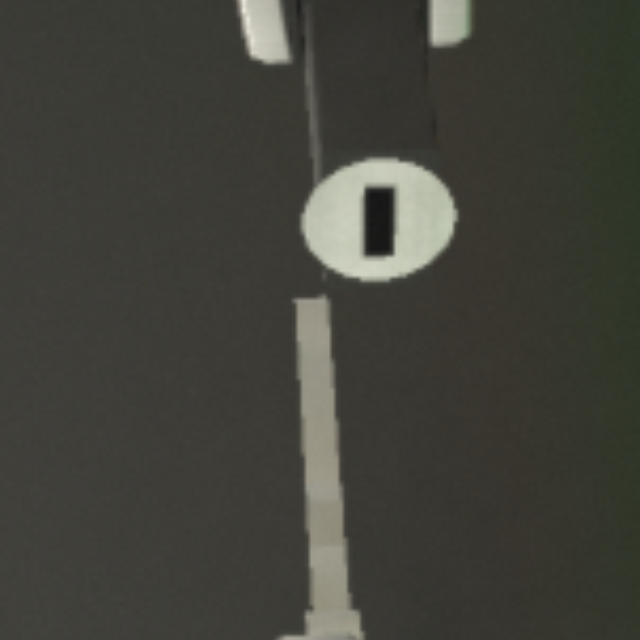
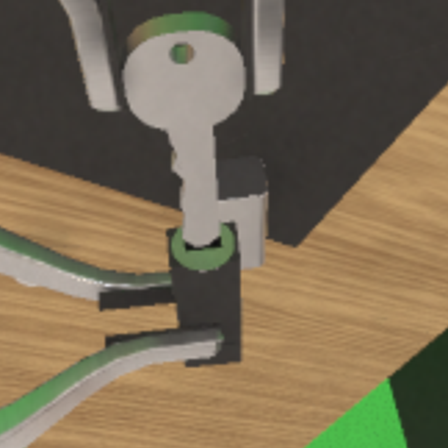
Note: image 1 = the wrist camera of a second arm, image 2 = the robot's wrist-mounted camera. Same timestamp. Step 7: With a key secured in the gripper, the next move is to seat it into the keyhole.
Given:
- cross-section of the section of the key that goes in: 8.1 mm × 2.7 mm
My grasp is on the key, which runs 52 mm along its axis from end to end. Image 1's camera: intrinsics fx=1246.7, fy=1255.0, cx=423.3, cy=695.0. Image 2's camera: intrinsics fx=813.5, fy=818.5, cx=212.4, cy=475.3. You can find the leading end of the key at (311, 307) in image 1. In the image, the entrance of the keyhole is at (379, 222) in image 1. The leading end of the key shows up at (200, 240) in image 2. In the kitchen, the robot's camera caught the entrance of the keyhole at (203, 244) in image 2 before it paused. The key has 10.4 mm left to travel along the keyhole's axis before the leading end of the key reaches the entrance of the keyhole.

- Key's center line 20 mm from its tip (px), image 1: (323, 496)
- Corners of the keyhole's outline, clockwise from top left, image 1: (363, 186), (397, 185), (394, 256), (362, 257)
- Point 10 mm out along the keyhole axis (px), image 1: (389, 305)
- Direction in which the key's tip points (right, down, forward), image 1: [-0.09, -0.89, 0.44]
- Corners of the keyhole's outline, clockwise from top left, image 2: (183, 240), (220, 236), (222, 247), (184, 251)
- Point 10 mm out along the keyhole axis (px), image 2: (200, 214)
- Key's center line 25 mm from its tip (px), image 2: (191, 153)
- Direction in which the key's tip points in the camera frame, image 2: [0.05, 0.35, 0.94]
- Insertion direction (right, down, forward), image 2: [0.04, 0.36, 0.93]
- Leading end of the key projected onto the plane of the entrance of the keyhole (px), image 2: (203, 270)
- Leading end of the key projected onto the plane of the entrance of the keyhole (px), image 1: (304, 220)

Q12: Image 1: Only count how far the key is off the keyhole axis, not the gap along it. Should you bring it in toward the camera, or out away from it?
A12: Out away from it

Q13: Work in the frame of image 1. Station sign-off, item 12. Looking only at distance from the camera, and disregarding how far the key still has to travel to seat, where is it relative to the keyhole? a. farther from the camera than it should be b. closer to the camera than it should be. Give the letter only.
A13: b

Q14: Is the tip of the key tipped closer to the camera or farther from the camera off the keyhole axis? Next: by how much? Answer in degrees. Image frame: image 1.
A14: 0.5° farther

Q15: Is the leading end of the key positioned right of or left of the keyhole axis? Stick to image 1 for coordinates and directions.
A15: Left

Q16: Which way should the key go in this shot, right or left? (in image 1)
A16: It should go right.

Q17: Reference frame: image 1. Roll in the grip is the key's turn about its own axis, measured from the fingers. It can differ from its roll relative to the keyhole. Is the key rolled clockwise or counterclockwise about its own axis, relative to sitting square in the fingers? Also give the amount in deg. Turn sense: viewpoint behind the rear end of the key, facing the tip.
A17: 0.0°
